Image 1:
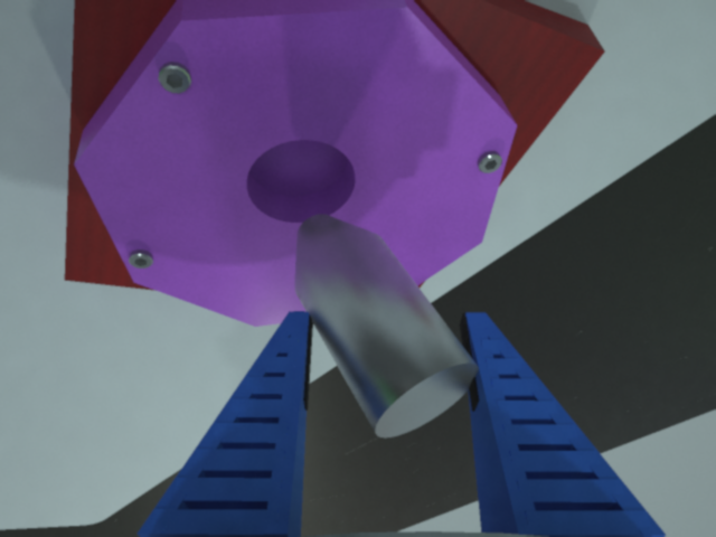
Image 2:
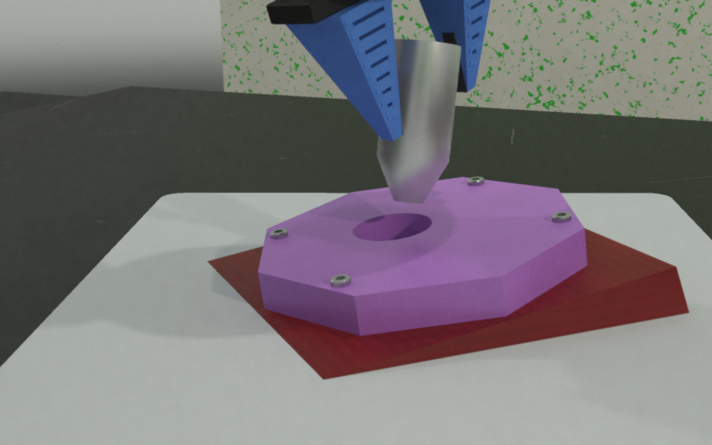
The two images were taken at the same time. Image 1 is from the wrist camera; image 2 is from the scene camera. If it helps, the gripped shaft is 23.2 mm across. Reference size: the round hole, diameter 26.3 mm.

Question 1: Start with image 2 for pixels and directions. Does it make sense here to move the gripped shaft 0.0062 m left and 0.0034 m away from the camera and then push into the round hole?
Not yet. Tilt the gripped shaft's back end 13° left and 13° toward the camera, pivoting on its leading end. Then make that move, and push it straight in.
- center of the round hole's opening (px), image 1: (301, 184)
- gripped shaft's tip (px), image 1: (315, 229)
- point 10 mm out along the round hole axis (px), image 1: (306, 213)
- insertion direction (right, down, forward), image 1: [-0.16, -0.77, 0.62]
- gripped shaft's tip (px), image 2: (408, 201)
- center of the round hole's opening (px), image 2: (392, 226)
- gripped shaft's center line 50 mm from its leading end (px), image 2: (424, 44)
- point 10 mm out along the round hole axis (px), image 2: (388, 197)
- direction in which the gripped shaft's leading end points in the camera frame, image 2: [-0.10, 0.99, 0.09]
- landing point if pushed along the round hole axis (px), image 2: (411, 227)
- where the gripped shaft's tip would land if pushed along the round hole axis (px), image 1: (311, 204)
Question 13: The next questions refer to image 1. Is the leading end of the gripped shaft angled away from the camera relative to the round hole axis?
no
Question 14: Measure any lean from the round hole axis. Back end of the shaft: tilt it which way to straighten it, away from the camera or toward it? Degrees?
Toward the camera, 2°
